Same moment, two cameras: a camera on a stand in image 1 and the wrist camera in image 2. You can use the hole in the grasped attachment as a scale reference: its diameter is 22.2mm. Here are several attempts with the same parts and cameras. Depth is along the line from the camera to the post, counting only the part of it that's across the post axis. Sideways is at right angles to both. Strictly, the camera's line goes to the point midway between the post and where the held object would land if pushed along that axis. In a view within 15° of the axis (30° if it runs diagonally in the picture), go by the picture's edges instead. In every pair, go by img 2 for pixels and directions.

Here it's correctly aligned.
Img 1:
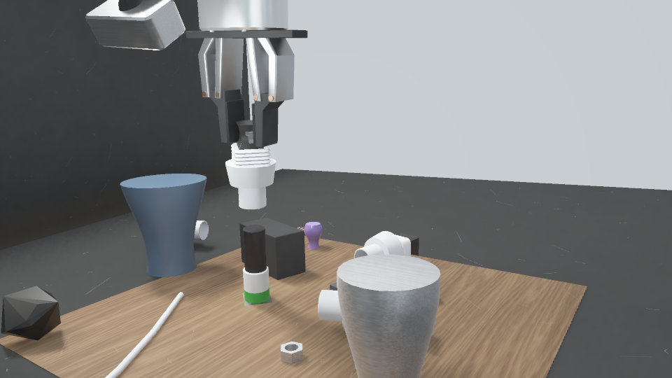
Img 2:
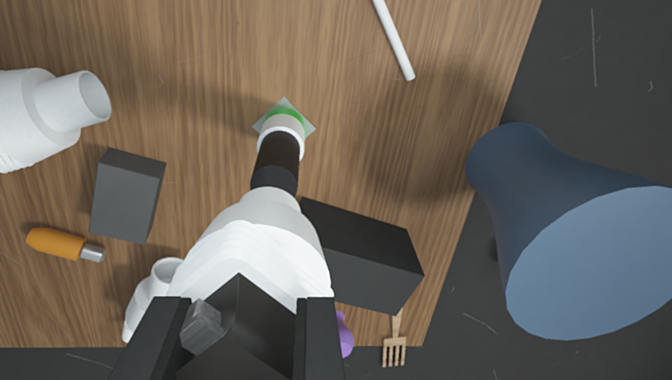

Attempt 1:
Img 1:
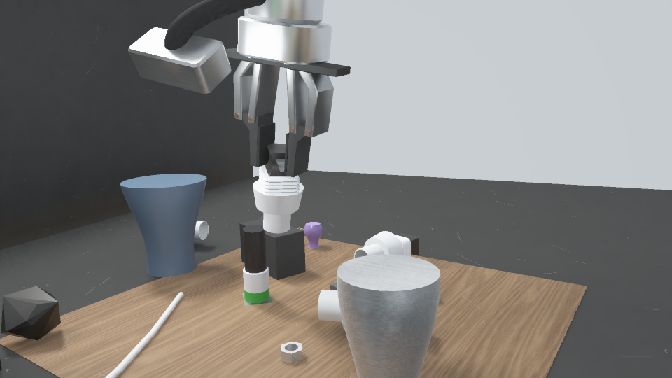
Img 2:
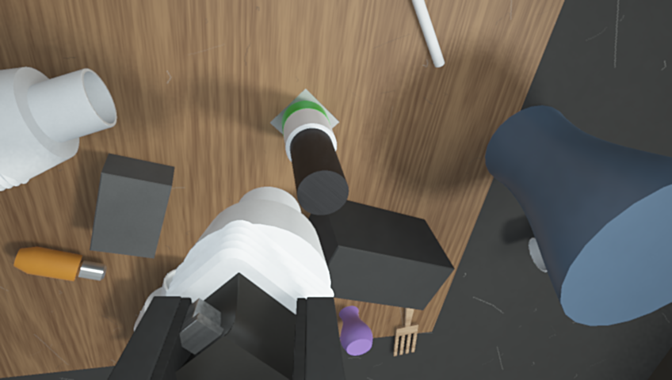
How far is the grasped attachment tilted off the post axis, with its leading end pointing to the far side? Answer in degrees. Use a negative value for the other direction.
4
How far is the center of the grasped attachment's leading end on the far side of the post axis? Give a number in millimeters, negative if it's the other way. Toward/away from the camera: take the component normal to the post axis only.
4
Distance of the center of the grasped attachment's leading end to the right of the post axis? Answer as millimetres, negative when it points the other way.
-22
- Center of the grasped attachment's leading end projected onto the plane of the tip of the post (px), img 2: (268, 210)
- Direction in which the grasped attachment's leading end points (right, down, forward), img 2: [-0.04, -0.48, 0.87]

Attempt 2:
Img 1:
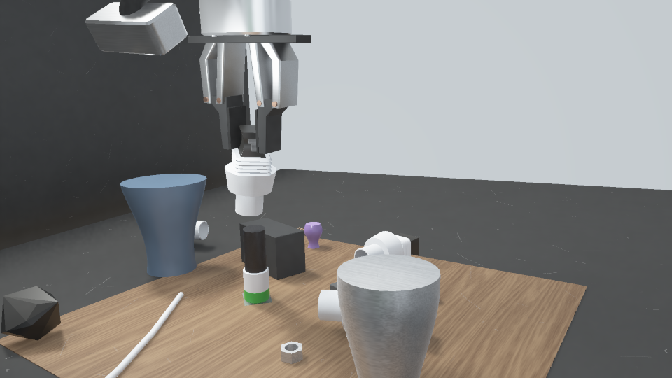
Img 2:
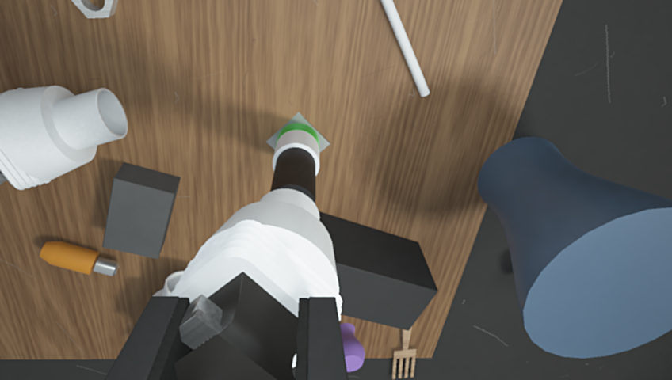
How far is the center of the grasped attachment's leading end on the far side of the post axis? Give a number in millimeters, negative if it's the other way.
-6
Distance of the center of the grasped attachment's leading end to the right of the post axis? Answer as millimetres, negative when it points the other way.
-1
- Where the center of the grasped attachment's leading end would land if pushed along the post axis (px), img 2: (290, 192)
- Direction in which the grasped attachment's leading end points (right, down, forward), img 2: [0.07, -0.47, 0.88]

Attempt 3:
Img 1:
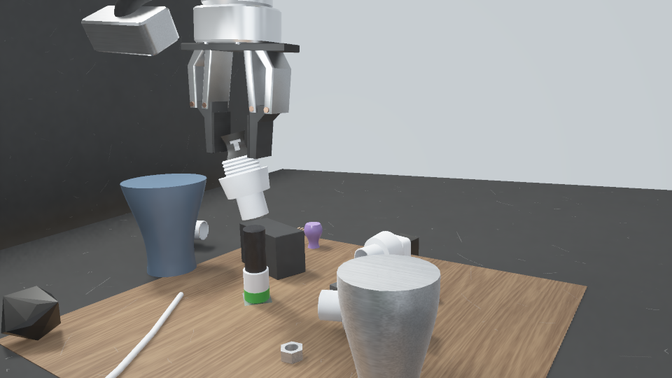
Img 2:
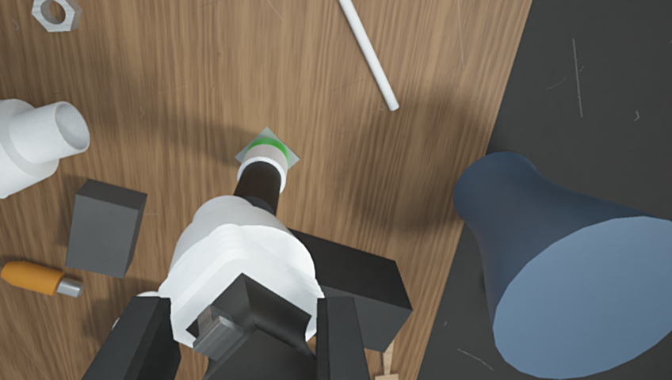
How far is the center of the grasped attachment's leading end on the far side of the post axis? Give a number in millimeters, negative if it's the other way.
-3
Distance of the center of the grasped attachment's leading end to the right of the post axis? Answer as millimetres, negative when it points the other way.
-8
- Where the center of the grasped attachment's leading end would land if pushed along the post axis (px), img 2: (232, 206)
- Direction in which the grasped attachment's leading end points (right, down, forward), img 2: [-0.34, -0.42, 0.84]

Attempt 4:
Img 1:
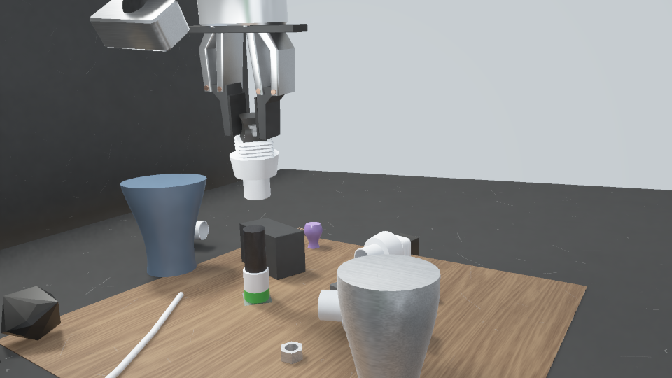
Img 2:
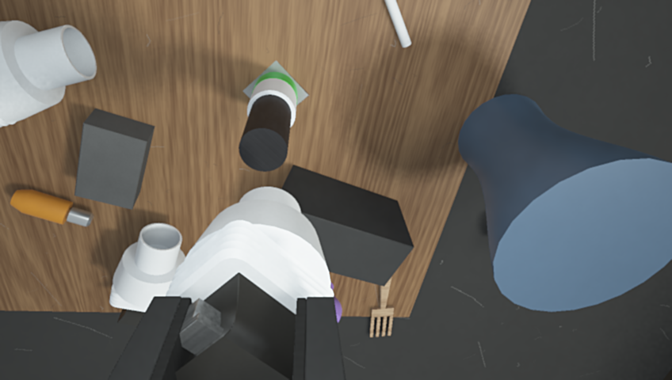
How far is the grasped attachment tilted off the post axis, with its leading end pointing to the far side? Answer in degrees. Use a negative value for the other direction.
3
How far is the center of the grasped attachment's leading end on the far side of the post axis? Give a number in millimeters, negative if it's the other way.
12
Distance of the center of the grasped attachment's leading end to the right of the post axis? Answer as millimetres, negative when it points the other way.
7
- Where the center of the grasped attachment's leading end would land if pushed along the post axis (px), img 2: (274, 178)
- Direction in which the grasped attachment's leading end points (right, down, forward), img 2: [-0.04, -0.48, 0.87]
